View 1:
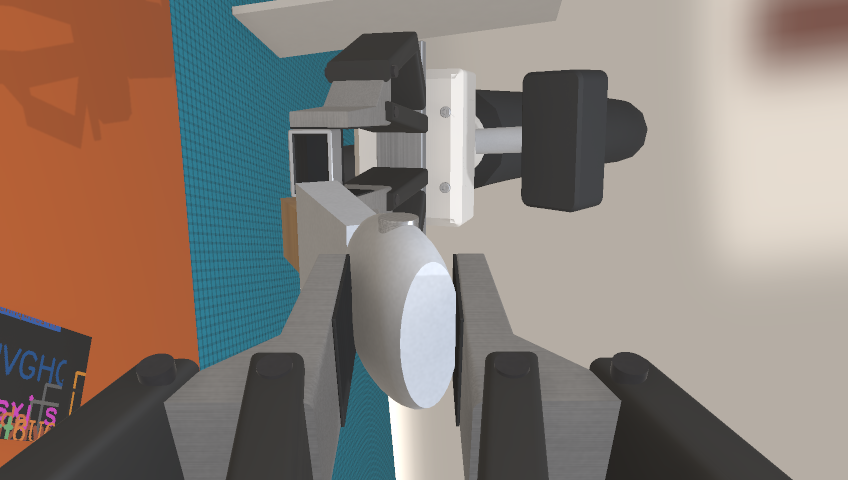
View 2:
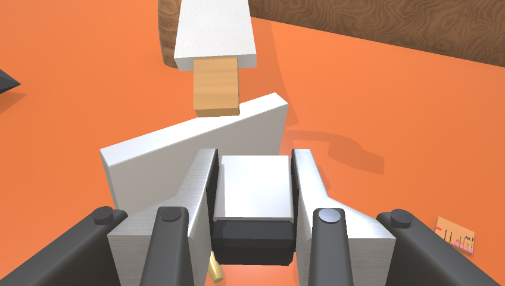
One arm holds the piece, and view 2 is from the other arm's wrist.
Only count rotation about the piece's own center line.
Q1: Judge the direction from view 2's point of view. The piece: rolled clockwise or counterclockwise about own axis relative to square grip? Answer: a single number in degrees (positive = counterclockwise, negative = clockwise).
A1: 1
